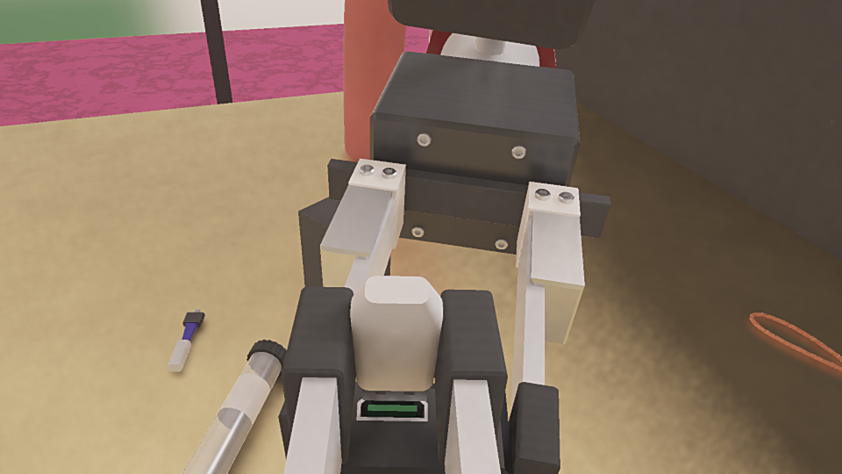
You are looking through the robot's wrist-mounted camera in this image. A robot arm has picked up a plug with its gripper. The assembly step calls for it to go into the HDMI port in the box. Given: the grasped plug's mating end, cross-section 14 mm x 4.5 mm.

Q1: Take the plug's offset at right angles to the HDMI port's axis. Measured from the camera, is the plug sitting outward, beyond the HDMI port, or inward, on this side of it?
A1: Outward
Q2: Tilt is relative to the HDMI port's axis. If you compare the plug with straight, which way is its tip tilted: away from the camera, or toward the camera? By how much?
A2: Toward the camera, 2 degrees
